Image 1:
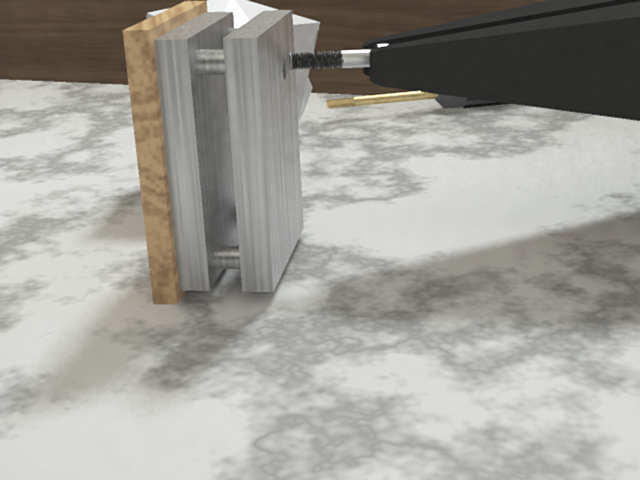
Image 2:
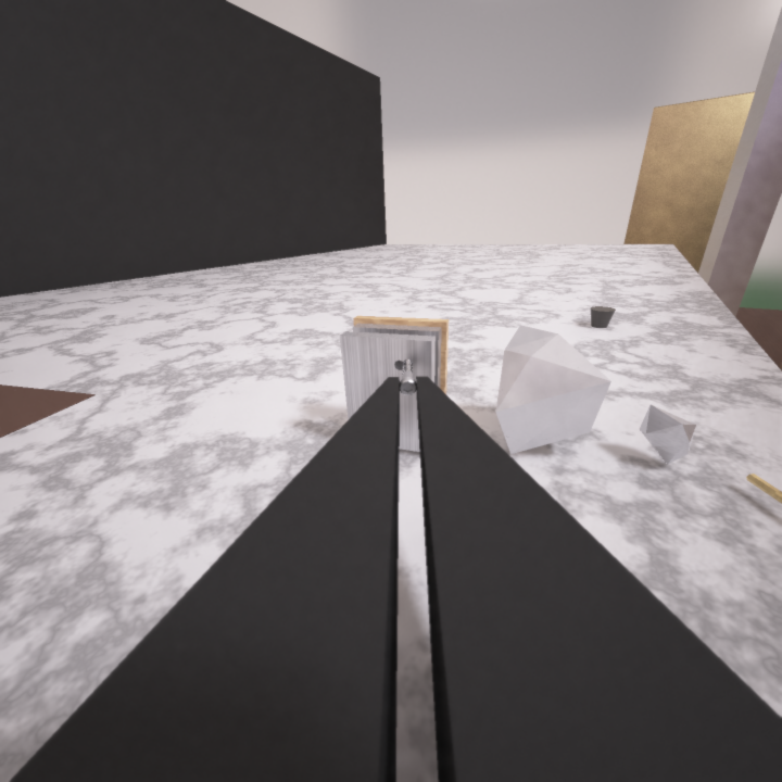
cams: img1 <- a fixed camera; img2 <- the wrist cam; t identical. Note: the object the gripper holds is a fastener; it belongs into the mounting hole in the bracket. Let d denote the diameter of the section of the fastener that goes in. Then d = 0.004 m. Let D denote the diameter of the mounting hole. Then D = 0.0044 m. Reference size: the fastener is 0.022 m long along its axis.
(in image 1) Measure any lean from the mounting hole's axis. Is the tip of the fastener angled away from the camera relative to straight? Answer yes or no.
no
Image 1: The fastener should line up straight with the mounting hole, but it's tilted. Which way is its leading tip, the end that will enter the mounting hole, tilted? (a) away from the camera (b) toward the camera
b
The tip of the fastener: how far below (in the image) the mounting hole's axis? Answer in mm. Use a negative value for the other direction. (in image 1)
-1.9
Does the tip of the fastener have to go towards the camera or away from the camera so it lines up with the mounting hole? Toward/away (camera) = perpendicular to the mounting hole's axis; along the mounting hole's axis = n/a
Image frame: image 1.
Towards
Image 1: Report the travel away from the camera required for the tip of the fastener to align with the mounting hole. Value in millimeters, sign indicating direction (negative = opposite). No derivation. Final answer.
-3.3
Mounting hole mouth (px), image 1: (284, 70)
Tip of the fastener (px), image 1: (289, 61)
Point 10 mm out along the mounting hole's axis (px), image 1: (329, 69)
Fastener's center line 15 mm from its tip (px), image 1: (356, 58)
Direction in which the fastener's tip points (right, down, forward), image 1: [-0.99, 0.06, -0.12]
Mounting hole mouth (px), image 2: (399, 365)
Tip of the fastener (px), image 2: (407, 363)
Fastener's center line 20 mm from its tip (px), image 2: (407, 385)
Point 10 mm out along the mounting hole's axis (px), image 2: (392, 374)
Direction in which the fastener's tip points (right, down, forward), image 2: [0.03, -0.45, 0.89]
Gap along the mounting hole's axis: 0.6 mm
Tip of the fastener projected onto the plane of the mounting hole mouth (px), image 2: (407, 363)
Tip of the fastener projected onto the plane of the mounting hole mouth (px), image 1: (287, 61)
